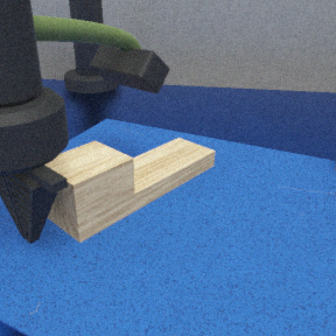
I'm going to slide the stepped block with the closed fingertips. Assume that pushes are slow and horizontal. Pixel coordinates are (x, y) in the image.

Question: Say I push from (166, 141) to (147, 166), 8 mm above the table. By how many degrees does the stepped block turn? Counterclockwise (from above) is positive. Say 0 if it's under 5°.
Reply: -15
